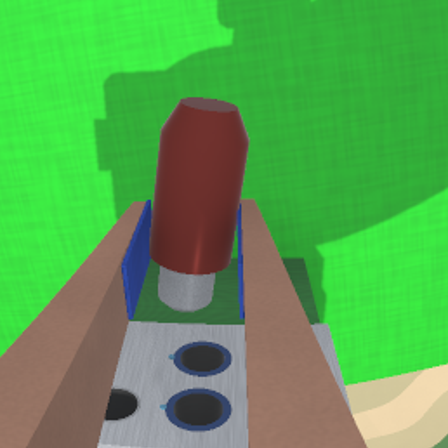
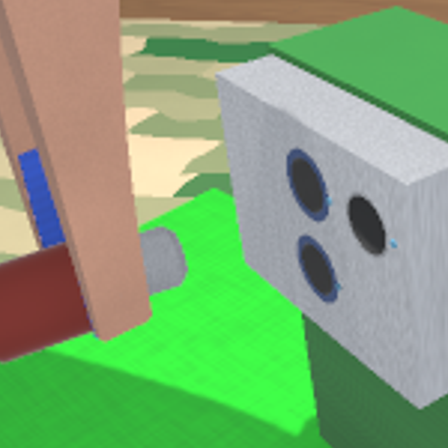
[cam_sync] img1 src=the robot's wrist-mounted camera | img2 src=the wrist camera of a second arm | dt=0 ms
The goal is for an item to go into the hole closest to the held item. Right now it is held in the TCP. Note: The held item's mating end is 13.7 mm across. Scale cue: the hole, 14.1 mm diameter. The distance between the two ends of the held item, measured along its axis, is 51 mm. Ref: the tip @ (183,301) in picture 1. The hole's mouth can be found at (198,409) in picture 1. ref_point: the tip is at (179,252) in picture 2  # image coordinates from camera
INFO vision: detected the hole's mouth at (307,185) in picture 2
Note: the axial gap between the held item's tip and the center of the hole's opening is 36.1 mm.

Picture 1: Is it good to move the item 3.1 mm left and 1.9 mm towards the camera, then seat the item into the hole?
Not yet. That move goes the wrong way. Swing the item's rear end 7° left, pivoting on its tip. Shift the item 3.1 mm right and 1.9 mm towards the camera. Then guide it straight in.
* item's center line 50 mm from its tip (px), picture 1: (208,110)
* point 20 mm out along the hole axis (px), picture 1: (197,355)
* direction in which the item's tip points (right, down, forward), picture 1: [-0.13, 0.97, 0.21]
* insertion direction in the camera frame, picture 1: [-0.01, 0.98, 0.21]
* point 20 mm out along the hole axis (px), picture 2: (234,214)
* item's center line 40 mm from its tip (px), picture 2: (8,310)
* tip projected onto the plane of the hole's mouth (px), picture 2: (315,196)
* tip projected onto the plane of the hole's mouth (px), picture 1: (187,404)
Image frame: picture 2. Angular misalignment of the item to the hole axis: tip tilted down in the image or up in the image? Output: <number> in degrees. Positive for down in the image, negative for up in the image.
4
